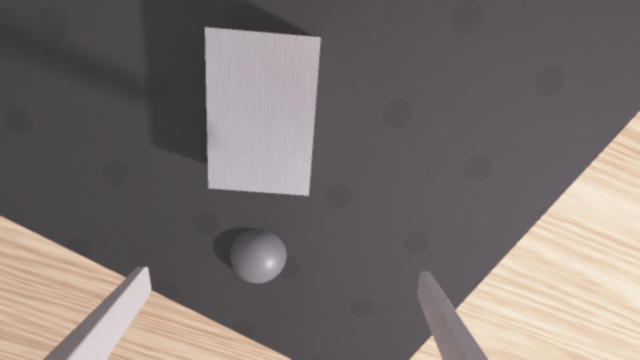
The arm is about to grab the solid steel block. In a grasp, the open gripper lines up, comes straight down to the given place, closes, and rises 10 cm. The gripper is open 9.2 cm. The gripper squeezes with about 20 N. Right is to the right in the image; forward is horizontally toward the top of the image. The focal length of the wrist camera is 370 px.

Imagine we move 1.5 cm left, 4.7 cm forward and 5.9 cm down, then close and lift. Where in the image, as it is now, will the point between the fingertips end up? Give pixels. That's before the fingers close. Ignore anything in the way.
(258, 115)

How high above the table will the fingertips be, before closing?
3.9 cm

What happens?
The fingers miss it, and close on air.
